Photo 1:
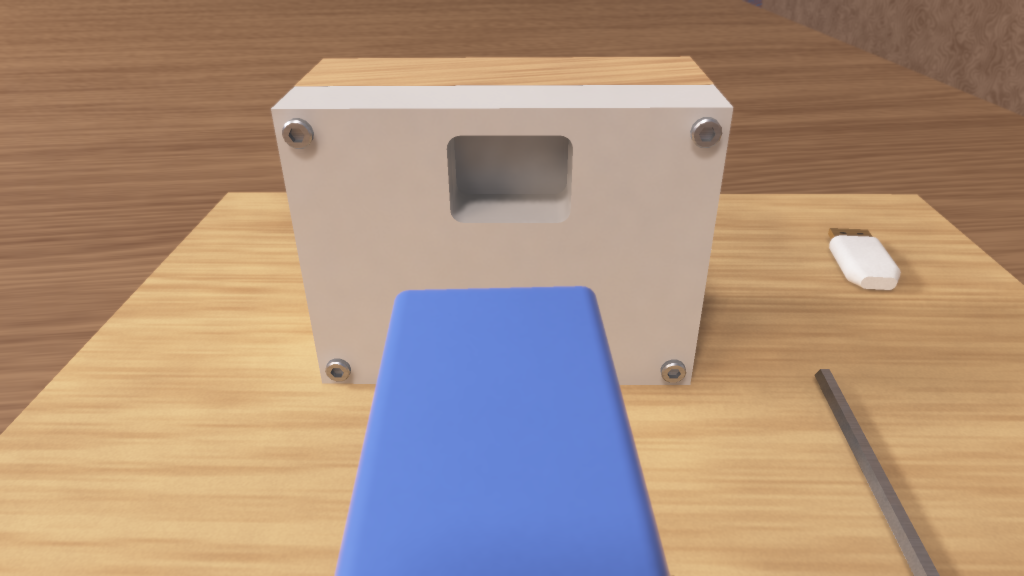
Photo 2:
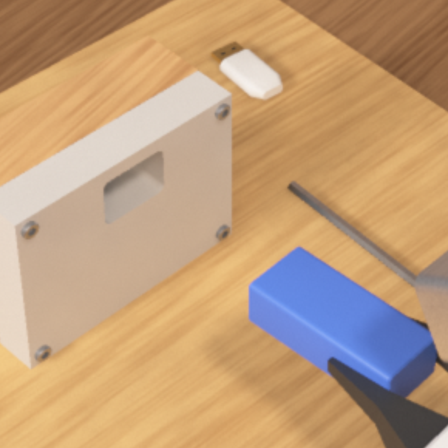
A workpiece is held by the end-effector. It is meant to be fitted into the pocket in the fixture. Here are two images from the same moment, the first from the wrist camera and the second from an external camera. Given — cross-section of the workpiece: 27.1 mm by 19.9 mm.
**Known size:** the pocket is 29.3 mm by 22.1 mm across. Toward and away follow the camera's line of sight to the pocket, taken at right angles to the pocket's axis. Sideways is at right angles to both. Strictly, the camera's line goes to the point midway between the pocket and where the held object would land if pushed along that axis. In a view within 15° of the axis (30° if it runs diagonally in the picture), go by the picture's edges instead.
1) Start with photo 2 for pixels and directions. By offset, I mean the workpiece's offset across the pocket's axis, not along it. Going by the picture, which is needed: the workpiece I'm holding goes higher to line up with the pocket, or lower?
lower
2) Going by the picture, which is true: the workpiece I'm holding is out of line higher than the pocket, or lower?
higher
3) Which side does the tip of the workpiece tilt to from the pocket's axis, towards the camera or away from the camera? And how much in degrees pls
Towards, 1°
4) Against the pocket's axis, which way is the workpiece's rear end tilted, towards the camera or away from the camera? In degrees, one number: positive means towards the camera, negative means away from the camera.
-1
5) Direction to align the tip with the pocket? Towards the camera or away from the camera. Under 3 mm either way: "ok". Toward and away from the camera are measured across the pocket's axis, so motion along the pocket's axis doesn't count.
Away
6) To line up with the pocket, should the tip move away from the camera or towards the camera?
Away
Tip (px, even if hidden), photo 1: x=496, y=346
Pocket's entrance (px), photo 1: x=510, y=180
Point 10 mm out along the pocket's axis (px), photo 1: x=509, y=197
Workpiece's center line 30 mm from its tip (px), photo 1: x=500, y=513
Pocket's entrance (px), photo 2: x=134, y=187
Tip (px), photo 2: x=273, y=282
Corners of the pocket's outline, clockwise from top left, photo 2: x=102, y=185, x=163, y=148, x=164, y=189, x=105, y=226
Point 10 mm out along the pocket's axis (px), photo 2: x=152, y=200
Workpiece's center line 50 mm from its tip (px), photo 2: x=379, y=353
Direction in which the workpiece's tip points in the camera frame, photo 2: [-0.80, -0.45, 0.40]
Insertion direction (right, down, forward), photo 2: [-0.77, -0.49, 0.42]
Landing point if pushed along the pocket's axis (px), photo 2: x=132, y=176
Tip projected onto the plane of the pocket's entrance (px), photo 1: x=508, y=156
